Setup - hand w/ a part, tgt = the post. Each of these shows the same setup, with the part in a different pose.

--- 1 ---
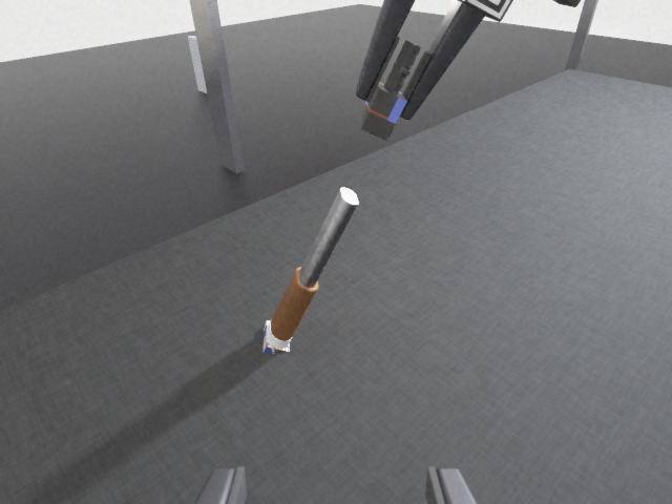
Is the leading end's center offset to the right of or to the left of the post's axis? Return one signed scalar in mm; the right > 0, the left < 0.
-4.7
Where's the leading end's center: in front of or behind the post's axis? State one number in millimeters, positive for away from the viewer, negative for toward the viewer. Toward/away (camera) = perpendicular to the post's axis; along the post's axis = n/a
+13.5
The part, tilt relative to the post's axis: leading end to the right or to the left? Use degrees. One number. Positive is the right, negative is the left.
+1.0
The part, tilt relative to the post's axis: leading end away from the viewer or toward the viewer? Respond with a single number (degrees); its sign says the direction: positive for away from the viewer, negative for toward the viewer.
-3.1
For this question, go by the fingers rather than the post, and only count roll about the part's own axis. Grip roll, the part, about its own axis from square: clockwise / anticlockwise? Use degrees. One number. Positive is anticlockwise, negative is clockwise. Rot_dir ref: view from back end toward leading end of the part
0.0
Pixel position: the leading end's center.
[372, 129]
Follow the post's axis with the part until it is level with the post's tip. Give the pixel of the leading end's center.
[345, 182]
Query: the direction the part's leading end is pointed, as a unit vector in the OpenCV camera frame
[-0.40, 0.79, 0.46]

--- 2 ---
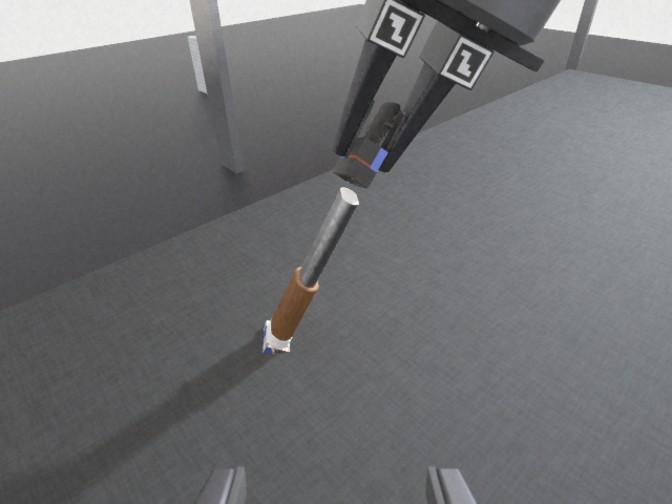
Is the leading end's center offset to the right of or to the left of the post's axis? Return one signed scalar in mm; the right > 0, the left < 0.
-3.6
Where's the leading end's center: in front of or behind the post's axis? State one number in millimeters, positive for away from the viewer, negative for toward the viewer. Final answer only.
+3.6
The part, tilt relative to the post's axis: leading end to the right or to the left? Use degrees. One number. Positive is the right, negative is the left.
-2.4
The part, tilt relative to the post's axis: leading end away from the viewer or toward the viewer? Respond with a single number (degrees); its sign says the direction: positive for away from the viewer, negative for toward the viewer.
-28.7
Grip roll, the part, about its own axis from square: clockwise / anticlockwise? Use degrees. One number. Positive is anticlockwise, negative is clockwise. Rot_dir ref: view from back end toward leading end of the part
+2.7
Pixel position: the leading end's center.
[349, 180]
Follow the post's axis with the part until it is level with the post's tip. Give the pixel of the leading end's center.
[344, 190]
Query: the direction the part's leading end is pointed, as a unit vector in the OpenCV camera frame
[-0.49, 0.87, 0.03]

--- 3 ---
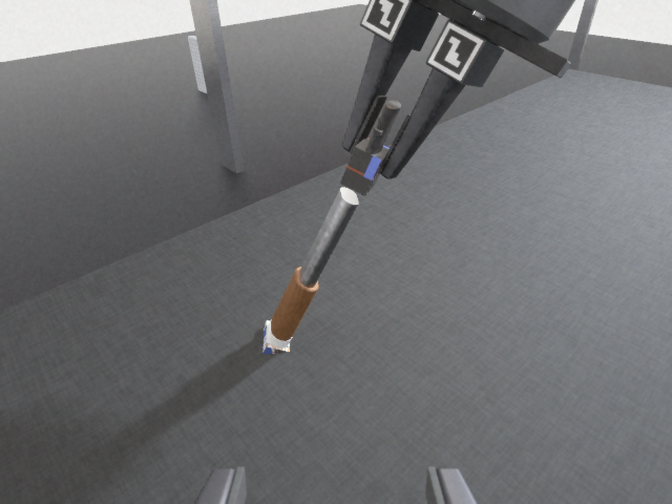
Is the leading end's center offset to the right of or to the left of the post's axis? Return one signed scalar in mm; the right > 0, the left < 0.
+1.0
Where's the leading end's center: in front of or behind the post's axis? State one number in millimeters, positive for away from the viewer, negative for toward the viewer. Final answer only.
+4.6
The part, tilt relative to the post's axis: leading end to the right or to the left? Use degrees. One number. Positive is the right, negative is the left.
+3.0
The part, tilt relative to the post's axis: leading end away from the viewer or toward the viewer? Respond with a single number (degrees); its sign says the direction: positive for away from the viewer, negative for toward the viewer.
+0.9
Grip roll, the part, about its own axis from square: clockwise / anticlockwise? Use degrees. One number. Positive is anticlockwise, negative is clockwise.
+15.3
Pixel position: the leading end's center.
[358, 183]
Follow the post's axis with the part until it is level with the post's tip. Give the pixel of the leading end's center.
[353, 193]
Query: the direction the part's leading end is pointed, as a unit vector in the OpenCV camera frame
[-0.36, 0.77, 0.52]

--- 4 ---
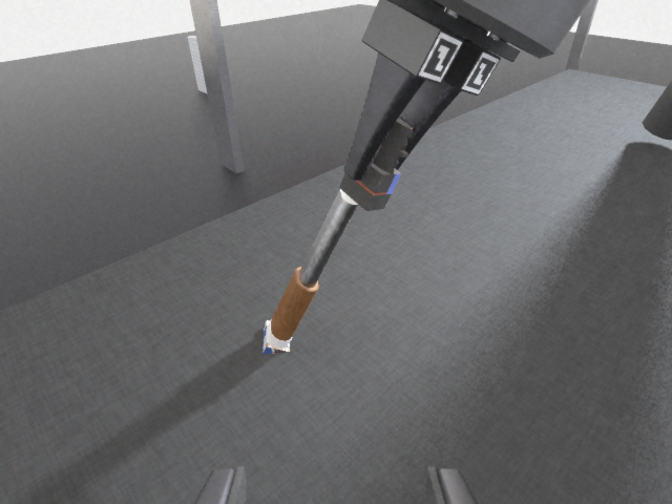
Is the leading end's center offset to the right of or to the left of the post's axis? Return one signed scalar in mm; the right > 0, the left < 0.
+5.7
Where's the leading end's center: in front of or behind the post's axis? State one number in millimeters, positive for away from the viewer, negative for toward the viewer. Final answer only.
-1.9
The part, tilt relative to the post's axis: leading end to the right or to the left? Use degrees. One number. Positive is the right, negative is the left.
+4.0
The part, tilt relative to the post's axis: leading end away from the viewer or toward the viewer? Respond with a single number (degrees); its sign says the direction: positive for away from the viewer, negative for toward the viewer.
+1.1
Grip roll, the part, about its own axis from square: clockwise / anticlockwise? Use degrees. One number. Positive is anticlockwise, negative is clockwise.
-0.1
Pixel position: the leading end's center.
[361, 198]
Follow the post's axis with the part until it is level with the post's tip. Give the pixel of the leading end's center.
[359, 202]
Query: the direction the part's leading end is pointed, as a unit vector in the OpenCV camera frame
[-0.34, 0.78, 0.53]

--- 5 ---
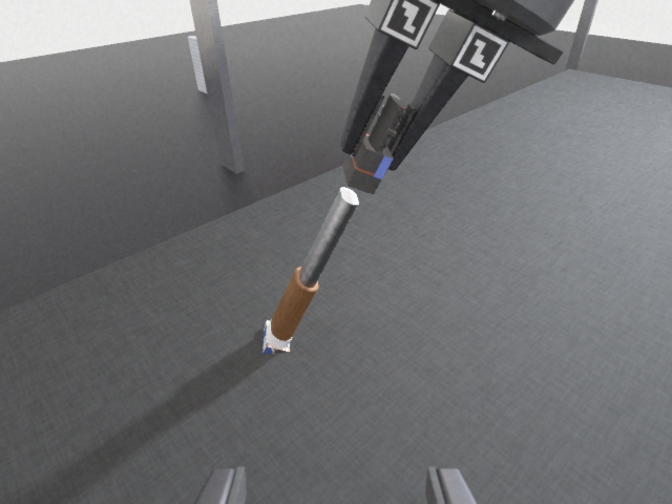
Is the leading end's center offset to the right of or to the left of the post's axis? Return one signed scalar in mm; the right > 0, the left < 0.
0.0
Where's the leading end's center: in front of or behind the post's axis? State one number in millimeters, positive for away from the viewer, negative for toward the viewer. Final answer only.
0.0
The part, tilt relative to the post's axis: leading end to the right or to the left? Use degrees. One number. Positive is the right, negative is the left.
0.0
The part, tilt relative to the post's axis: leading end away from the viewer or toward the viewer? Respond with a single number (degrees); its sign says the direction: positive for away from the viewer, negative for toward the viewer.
0.0
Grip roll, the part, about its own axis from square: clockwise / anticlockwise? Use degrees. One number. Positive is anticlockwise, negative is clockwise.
0.0
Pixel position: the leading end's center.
[357, 180]
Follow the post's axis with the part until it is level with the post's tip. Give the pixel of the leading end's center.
[349, 195]
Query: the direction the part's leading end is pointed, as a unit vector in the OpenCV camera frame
[-0.41, 0.76, 0.51]

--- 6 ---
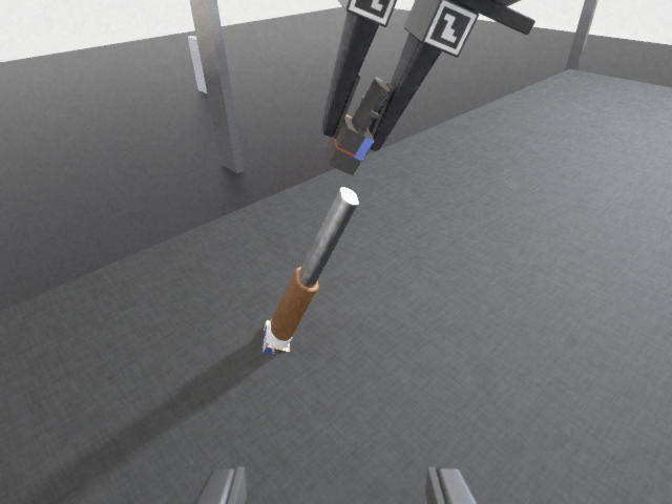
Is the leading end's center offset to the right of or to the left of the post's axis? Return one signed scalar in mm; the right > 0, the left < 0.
-12.4
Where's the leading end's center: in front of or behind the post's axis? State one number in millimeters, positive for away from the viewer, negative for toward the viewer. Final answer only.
+5.9
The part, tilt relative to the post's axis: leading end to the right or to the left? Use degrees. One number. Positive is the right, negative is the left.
-4.3
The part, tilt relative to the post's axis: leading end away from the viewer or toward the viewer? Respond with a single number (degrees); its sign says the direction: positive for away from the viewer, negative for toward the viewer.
-1.4
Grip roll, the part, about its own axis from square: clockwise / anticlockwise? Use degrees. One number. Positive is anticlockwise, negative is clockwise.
0.0
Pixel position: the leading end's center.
[338, 161]
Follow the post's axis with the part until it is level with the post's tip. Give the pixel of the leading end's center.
[329, 180]
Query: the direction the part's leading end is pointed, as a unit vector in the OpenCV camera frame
[-0.48, 0.73, 0.48]

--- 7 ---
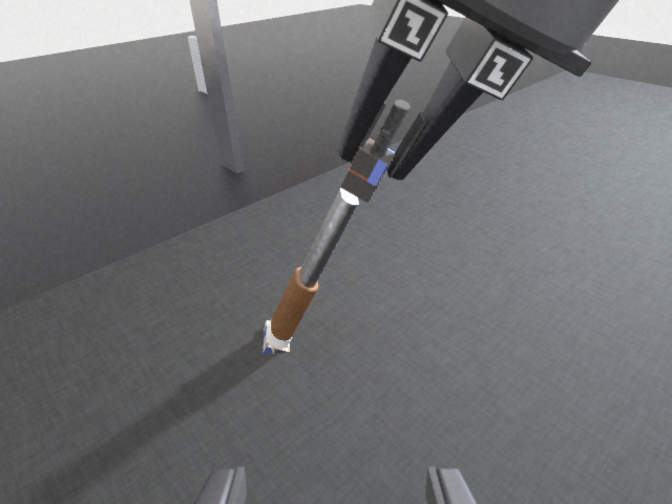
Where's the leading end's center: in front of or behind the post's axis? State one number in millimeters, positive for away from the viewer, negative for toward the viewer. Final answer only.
-11.7
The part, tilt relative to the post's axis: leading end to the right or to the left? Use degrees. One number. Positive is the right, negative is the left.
+0.1
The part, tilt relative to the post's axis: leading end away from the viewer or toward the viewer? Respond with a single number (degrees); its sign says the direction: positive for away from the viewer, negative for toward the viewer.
0.0
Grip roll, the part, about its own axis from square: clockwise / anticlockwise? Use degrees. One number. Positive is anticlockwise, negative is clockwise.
-24.2
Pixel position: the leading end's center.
[359, 188]
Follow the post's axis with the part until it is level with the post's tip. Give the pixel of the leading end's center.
[349, 207]
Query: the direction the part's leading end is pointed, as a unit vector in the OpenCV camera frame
[-0.41, 0.76, 0.51]

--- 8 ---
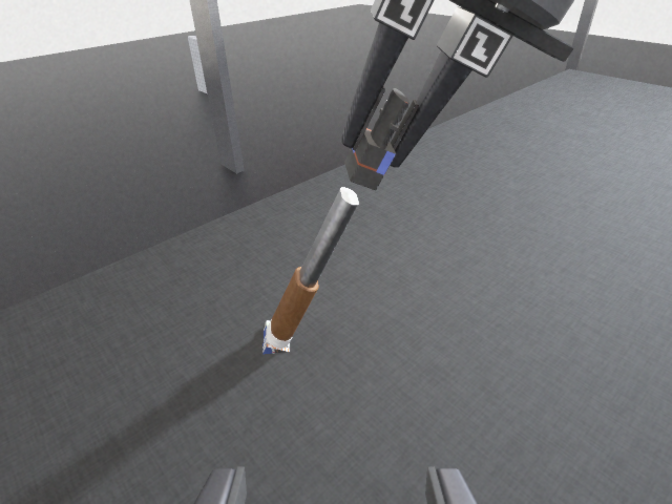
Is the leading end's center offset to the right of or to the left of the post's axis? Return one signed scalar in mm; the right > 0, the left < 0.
+0.1
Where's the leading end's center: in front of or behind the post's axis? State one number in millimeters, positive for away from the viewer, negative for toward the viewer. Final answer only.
+0.1
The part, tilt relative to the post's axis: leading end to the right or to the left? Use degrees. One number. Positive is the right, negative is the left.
+0.1
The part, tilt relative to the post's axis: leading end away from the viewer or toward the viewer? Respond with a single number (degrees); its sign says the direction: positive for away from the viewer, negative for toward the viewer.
+0.1
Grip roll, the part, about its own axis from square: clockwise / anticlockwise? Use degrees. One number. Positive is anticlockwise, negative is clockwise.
+7.8
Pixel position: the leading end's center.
[359, 176]
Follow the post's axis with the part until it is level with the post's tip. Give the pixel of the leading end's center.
[349, 195]
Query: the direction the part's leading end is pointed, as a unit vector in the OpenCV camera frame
[-0.41, 0.76, 0.51]
